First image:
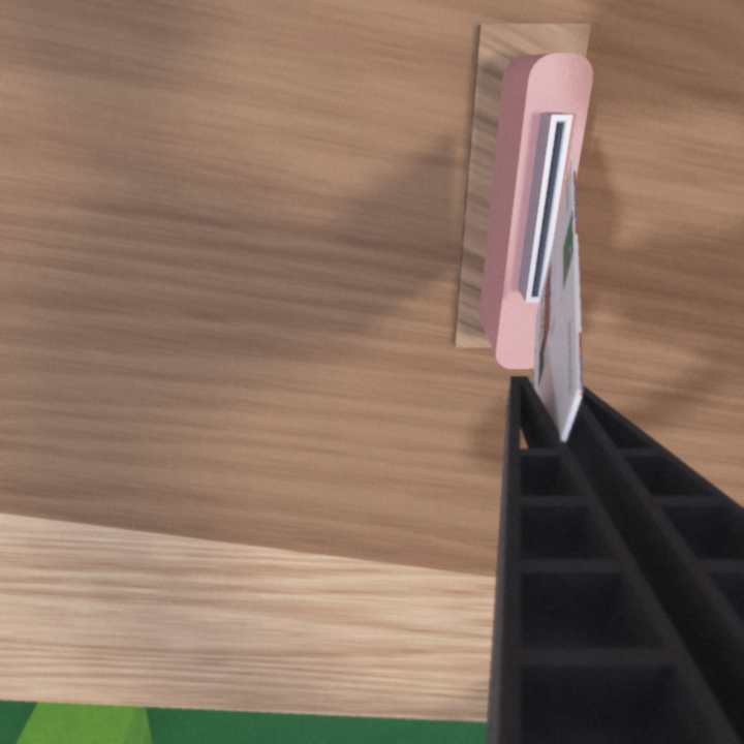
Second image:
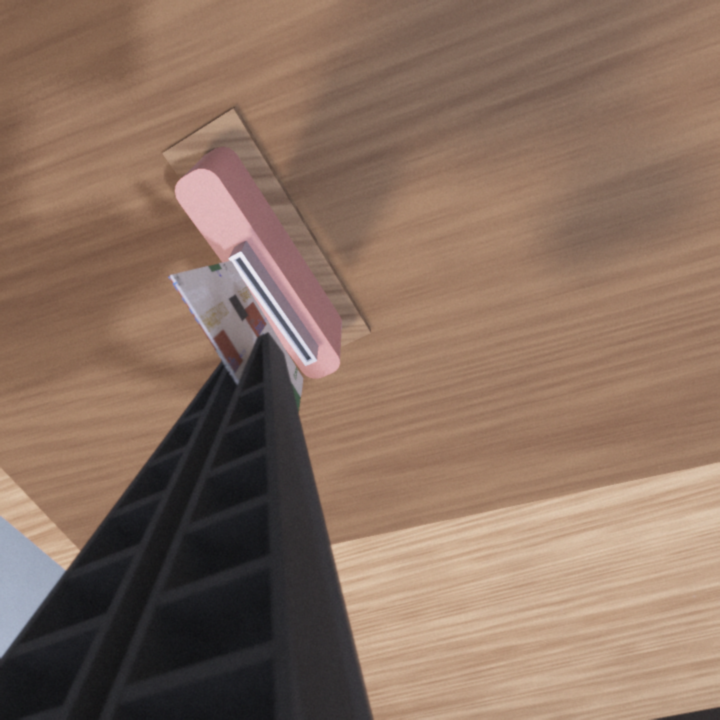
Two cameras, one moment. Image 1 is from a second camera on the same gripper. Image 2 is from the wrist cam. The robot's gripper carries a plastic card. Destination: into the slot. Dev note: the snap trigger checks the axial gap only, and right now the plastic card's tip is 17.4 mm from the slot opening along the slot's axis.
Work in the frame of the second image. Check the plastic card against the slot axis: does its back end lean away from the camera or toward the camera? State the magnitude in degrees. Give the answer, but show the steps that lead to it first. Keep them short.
If it were straight, the plastic card would be seen about 31° from end-on
It's seen about 10° from end-on
Its back end leans 31 - 10 = 21° toward the camera, so its tip points away from the camera
Answer: toward, 21°
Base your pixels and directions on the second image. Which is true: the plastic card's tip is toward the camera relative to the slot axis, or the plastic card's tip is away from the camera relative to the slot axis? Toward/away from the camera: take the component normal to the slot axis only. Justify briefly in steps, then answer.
The second image: tip at (267, 321), slot at (275, 312)
The first image: tip at (553, 246), slot at (547, 216)
Let g be the gap along the axis, d the offset away from the second image's camera, and s the offset to the right in the second image
s ≈ -2.0 mm
In the second image it looks 4.3 mm out along the axis: 0.5 g + 0.87 d + 0.01 s = 4.3
In the first image it looks 5.3 mm across the axis (down is positive): -0.99 d - 0.17 s = 5.3
Solving: g = 17.4 mm, d = -5.0 mm
Answer: toward
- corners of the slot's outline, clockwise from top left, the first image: (557, 123), (564, 123), (538, 296), (532, 296)
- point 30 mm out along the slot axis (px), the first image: (577, 241)
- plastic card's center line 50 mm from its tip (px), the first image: (551, 360)
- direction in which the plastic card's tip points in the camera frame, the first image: [0.23, -0.69, 0.68]
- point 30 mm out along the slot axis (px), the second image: (265, 350)
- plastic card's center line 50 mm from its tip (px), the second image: (251, 346)
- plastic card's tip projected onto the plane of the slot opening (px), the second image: (273, 301)
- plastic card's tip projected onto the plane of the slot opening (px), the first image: (538, 231)
